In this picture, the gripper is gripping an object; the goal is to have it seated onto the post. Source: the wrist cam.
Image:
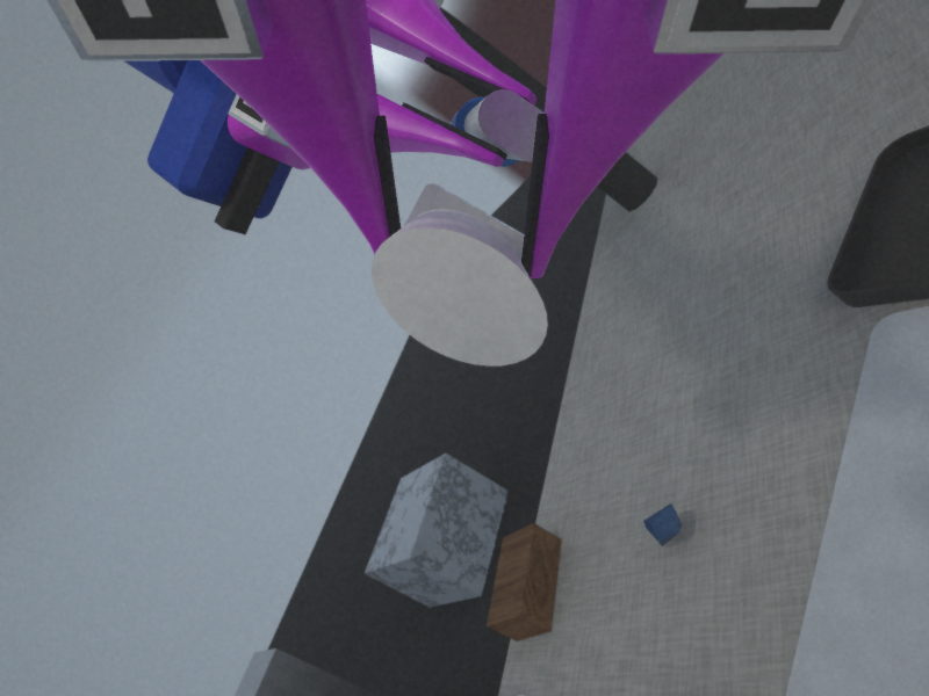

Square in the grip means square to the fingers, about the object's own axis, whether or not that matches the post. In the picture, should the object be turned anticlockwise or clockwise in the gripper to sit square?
anticlockwise
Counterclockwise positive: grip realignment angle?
+30°
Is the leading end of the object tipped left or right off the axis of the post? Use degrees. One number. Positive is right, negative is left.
4
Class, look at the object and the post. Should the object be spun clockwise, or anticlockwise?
clockwise
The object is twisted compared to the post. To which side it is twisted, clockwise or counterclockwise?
Counterclockwise
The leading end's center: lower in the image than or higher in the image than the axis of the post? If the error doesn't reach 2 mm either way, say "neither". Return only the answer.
lower
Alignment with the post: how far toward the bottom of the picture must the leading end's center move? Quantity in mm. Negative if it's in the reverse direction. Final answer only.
-23.9
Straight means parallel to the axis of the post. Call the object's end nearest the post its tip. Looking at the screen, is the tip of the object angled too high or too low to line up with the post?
Too low
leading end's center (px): [464, 250]
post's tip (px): [518, 126]
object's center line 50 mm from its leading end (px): [460, 298]
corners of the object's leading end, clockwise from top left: [430, 180], [539, 243], [495, 316], [389, 256]
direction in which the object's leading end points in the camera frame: [0.03, -0.25, 0.97]
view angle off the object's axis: 7°
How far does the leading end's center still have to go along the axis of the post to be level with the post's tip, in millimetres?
Can't tell exactly from nearly end-on: about 8 to 23 mm. A side view would help.
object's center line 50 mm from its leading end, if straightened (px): [486, 315]
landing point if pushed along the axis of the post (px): [461, 241]
